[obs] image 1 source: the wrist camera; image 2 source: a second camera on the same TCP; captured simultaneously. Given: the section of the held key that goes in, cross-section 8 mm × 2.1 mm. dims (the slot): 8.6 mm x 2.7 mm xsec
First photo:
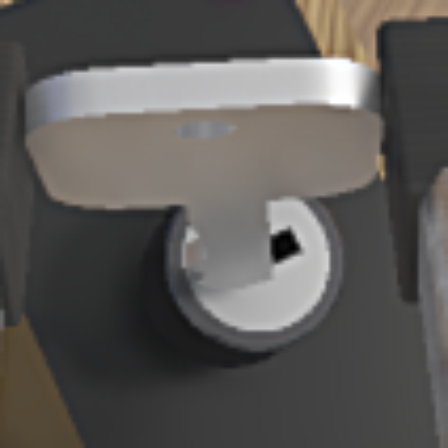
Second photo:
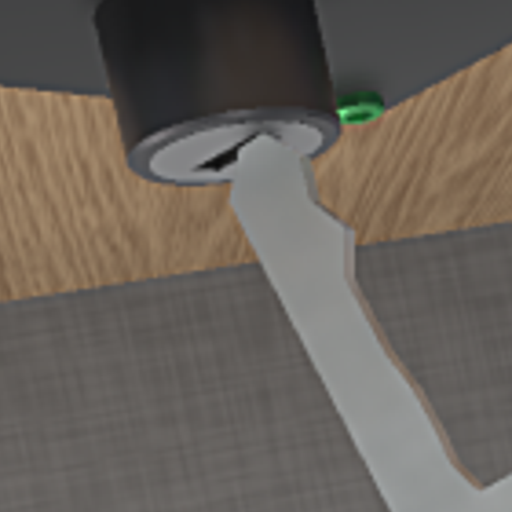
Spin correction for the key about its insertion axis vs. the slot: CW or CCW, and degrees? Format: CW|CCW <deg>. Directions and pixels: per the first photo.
CCW 23
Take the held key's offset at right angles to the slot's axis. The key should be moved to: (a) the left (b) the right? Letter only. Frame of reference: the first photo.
b
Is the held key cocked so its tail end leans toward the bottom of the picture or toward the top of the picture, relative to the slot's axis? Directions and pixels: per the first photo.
up
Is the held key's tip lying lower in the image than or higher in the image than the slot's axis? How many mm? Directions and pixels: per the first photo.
lower, 2.2 mm
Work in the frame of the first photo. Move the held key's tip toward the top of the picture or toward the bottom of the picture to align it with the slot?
up
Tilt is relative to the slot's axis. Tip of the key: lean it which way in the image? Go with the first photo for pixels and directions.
Left
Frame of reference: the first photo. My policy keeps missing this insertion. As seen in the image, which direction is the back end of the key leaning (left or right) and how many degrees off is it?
Left, 15 degrees
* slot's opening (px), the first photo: (257, 257)
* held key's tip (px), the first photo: (229, 277)
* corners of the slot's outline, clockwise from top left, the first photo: (210, 262), (290, 226), (303, 252), (222, 288)
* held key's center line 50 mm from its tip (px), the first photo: (204, 118)
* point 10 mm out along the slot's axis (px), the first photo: (283, 236)
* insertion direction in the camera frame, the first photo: [-0.24, 0.30, 0.92]
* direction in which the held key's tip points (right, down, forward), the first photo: [0.02, 0.34, 0.94]
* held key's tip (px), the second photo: (257, 142)
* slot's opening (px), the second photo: (236, 152)
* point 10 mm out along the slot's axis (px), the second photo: (264, 272)
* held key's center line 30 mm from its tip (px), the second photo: (432, 477)
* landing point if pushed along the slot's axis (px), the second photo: (256, 136)
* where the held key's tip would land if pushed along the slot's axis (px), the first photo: (227, 278)
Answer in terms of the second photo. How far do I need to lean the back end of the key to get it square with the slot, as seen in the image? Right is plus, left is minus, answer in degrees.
-15°
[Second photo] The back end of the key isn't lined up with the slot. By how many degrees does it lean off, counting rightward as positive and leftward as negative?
+15°
